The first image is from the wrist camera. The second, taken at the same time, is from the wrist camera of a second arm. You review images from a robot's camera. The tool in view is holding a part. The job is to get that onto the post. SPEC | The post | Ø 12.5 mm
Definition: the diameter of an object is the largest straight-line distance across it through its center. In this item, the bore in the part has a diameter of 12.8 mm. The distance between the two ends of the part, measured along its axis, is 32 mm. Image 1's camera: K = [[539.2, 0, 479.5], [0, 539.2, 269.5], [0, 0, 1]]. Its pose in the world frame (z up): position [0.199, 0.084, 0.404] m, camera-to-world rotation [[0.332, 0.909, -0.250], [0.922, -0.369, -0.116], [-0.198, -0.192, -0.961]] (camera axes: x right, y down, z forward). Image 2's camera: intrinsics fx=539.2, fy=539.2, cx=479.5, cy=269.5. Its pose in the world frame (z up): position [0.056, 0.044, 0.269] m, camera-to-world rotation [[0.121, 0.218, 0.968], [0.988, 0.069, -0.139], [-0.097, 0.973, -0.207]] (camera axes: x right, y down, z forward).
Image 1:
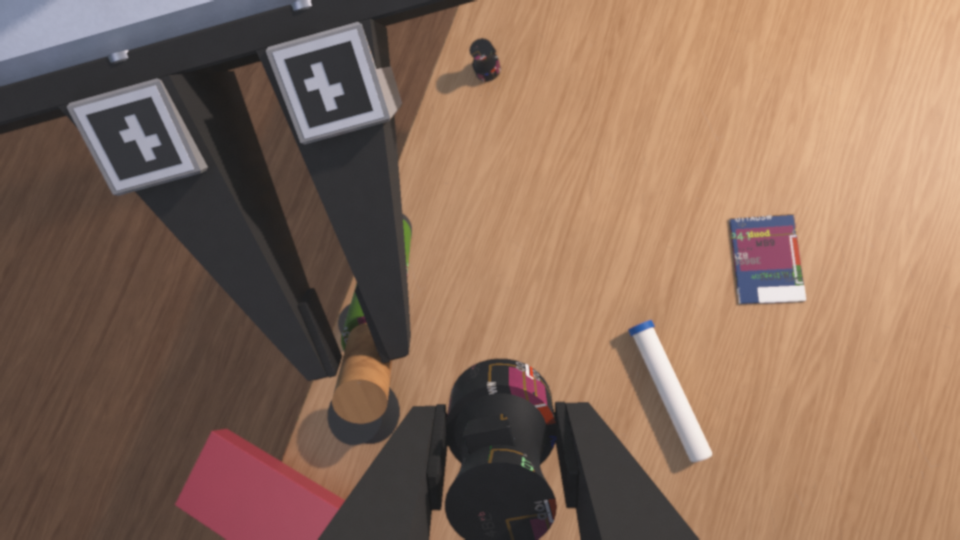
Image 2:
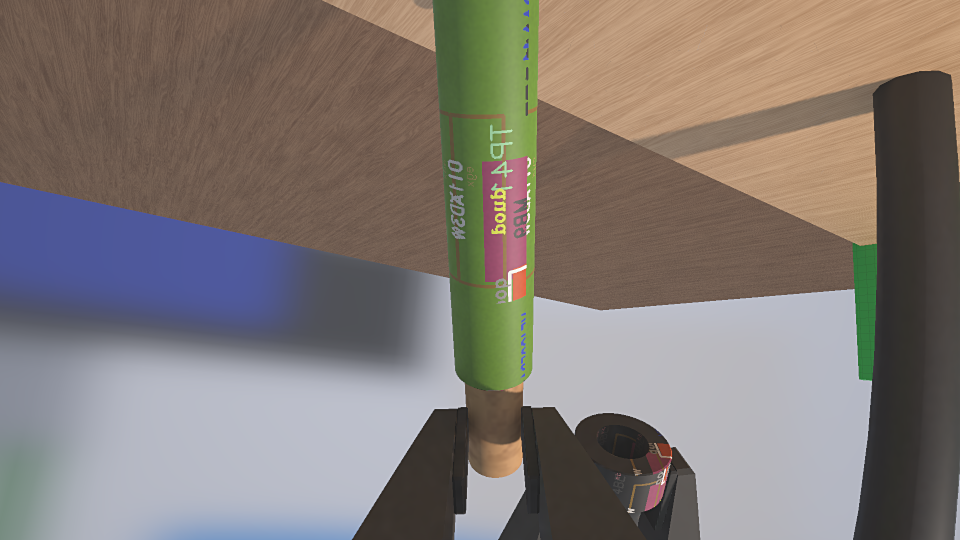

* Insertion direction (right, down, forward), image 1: [-0.08, -0.42, 0.91]
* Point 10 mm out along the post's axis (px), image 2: (496, 487)
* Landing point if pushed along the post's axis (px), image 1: (499, 393)
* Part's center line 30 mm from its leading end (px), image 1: (500, 501)
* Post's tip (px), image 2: (495, 456)
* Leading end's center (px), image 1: (500, 402)
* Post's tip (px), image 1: (359, 401)
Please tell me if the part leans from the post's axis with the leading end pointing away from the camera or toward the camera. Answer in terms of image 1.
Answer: Away
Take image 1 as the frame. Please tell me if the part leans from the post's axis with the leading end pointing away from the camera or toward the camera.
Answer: Away
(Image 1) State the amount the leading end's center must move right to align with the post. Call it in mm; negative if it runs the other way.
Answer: -32.1
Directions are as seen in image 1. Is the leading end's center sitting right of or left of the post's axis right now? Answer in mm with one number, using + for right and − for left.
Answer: +32.1
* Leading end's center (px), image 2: (622, 441)
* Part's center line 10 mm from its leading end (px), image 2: (616, 473)
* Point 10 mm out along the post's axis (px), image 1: (354, 431)
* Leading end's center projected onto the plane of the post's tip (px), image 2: (623, 430)
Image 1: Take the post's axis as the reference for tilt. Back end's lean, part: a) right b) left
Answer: b
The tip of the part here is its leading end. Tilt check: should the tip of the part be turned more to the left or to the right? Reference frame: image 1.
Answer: left
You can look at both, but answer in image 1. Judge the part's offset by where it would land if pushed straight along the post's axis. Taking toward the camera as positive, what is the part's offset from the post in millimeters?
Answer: 1.6 mm
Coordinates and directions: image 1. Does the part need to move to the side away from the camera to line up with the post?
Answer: Yes
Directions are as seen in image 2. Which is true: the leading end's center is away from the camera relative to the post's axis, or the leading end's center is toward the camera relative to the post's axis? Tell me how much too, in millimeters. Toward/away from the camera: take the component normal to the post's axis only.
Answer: Away, 12.5 mm
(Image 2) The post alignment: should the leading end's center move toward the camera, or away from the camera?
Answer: Toward
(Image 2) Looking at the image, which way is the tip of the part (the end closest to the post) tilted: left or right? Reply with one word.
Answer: right
